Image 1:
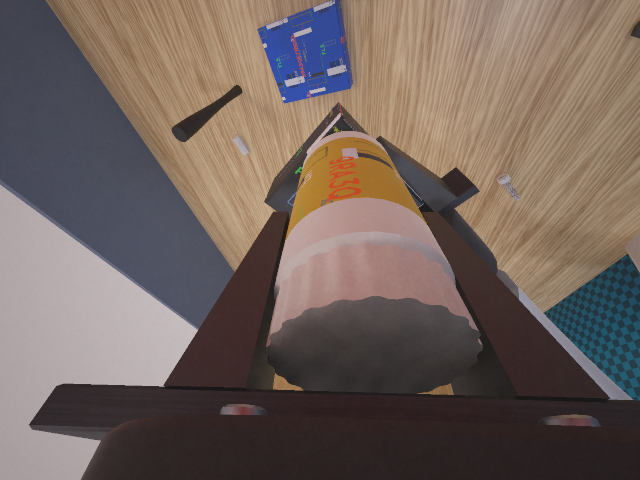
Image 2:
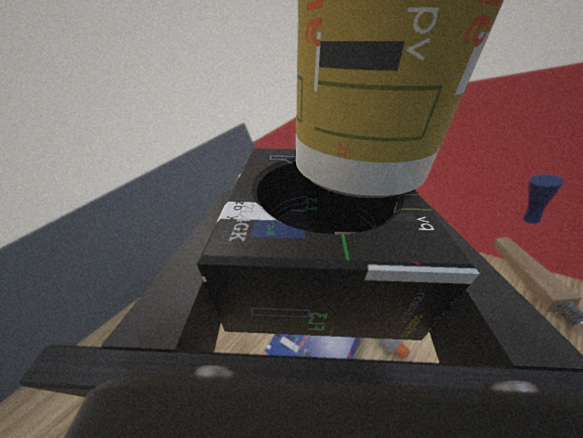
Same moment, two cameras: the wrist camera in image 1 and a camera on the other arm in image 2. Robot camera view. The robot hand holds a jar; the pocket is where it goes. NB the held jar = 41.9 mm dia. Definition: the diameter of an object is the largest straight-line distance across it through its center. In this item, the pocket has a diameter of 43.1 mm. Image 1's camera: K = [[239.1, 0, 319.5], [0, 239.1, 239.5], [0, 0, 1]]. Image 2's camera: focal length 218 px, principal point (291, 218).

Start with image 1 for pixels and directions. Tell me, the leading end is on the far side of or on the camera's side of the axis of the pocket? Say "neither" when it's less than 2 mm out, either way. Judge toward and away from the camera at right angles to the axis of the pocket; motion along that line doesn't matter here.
Camera's side

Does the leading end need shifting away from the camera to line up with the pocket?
Yes

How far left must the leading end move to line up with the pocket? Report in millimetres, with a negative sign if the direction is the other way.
2.7
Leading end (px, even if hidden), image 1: (345, 176)
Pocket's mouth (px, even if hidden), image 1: (343, 202)
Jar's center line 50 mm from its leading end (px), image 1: (354, 241)
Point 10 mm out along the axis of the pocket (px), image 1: (343, 212)
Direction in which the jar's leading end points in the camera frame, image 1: [0.03, -0.62, 0.78]
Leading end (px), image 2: (356, 167)
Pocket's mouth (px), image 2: (325, 184)
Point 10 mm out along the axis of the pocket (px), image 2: (328, 153)
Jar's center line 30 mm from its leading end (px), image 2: (378, 59)
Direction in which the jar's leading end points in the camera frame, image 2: [0.00, 0.78, 0.63]
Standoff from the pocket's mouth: 1.3 mm
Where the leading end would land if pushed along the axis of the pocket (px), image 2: (356, 171)
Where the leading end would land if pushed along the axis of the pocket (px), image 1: (345, 175)

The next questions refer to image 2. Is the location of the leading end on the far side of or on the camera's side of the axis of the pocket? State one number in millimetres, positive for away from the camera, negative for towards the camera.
11.9
